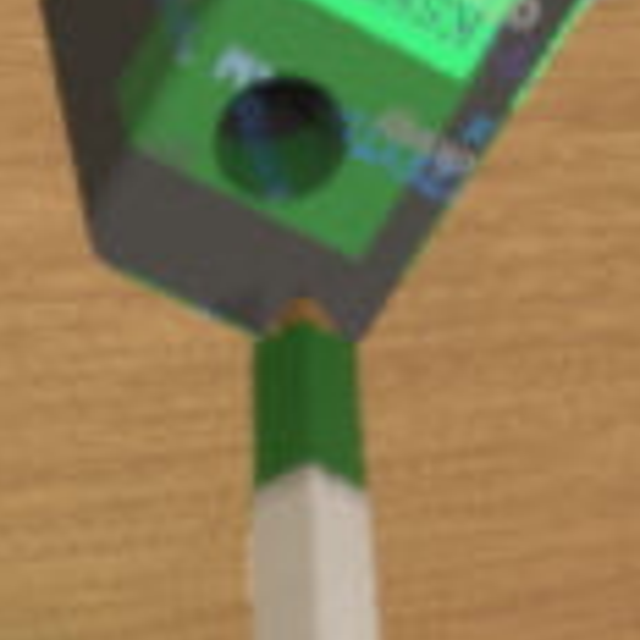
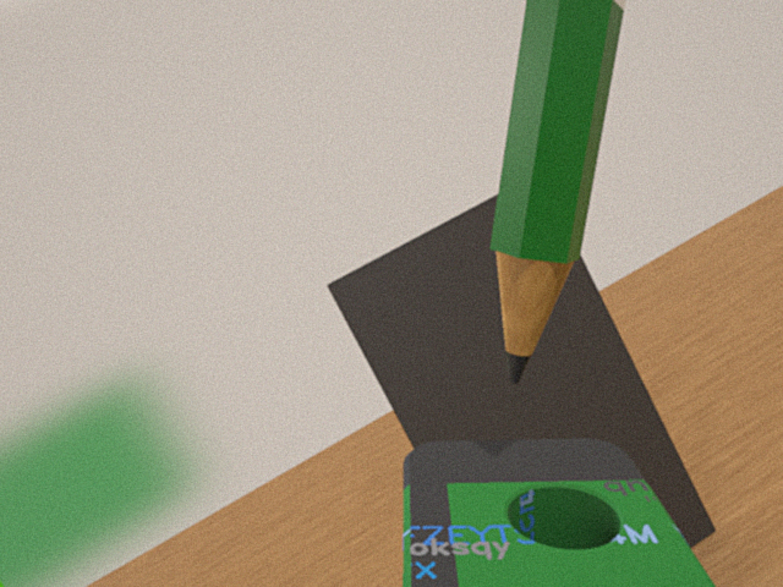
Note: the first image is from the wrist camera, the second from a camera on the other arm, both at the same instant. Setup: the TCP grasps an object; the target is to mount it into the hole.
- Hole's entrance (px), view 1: (281, 140)
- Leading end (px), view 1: (300, 294)
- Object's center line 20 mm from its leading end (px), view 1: (305, 427)
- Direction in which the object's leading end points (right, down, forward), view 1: [0.00, -0.60, 0.80]
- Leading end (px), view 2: (514, 382)
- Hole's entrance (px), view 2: (563, 513)
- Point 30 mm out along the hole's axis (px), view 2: (576, 165)
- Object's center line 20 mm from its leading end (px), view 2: (549, 164)
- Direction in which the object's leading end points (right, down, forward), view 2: [-0.11, 0.97, 0.23]
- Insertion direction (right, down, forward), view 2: [0.03, 0.97, 0.25]
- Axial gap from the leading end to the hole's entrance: 0.0099 m
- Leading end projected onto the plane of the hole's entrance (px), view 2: (512, 478)
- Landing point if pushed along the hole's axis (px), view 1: (279, 231)
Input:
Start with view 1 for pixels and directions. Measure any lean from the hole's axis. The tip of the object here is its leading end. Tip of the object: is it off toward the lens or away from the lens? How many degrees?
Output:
Away from the lens, 5.0°
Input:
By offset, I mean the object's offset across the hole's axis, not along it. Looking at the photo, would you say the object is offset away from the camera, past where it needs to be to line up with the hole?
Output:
Yes
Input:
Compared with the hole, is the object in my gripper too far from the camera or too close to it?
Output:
It's too far from the camera.
